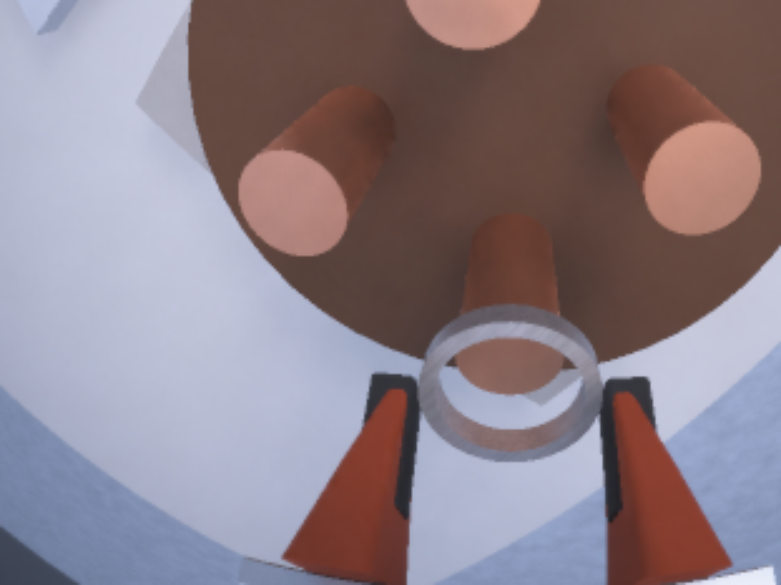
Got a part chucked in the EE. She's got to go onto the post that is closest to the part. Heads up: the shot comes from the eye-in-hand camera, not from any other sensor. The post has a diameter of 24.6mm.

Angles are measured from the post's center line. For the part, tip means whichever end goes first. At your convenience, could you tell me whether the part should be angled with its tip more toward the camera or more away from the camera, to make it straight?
Toward
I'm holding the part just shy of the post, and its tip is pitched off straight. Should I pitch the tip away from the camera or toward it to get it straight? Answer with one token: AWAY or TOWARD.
TOWARD
